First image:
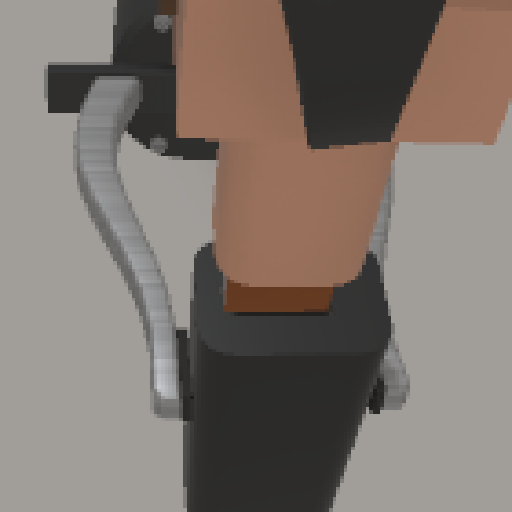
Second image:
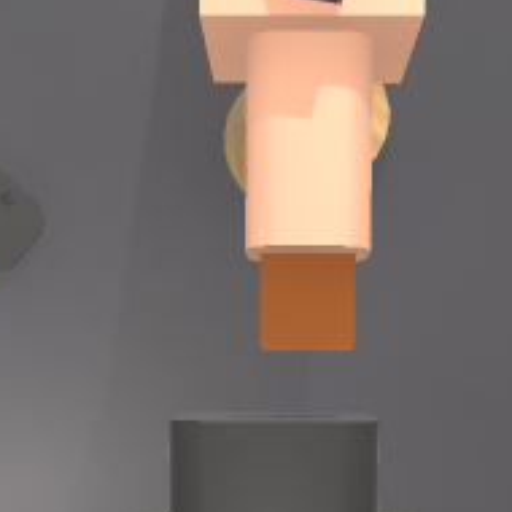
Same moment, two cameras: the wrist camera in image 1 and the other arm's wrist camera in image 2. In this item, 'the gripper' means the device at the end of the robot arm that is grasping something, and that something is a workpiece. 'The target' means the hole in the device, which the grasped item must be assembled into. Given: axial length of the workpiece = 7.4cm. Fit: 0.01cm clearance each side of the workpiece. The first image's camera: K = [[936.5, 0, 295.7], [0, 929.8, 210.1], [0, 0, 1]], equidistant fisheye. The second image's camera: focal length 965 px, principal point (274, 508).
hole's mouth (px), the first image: (283, 303)
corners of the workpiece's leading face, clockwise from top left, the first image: (224, 294), (321, 293), (324, 311), (225, 312)

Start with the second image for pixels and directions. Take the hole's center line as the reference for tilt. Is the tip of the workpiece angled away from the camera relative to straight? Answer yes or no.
no

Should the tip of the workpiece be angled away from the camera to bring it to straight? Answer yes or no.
yes
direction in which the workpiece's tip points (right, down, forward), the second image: [-0.01, 0.99, 0.10]
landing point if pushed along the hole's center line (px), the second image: (305, 413)
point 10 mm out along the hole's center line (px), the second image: (285, 350)
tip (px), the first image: (274, 302)

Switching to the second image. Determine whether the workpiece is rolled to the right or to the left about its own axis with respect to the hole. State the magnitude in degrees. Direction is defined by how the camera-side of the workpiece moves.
0.6° right
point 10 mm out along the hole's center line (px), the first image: (290, 262)
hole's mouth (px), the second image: (285, 416)
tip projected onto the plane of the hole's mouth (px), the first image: (267, 344)
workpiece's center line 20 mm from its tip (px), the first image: (291, 210)
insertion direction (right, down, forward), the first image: [-0.12, 0.70, 0.70]

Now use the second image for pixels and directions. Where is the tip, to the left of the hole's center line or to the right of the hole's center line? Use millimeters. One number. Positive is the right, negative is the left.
3.3

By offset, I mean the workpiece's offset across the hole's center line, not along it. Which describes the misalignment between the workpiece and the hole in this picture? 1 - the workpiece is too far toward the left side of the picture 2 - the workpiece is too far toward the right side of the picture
2

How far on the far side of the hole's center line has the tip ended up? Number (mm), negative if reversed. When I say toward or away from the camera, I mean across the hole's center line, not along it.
8.1
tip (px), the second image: (306, 349)
